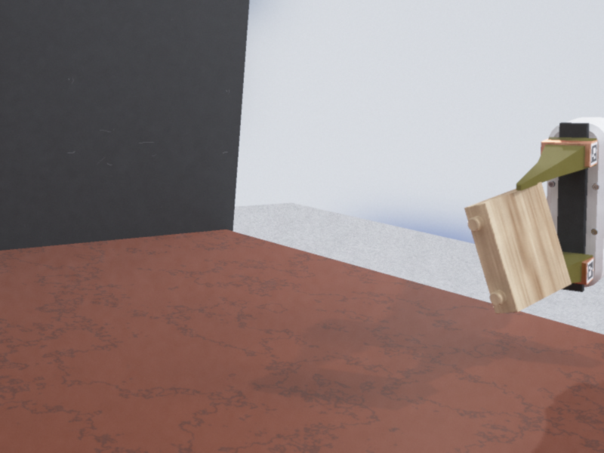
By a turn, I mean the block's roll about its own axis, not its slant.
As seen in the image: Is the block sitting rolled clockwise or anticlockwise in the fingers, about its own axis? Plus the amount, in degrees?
anticlockwise, 17.2 deg

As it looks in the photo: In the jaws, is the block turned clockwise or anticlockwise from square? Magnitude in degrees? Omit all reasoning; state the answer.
anticlockwise, 17.2 deg

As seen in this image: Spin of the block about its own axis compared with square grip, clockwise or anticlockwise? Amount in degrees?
anticlockwise, 17.2 deg

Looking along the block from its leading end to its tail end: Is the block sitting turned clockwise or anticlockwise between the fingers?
anticlockwise
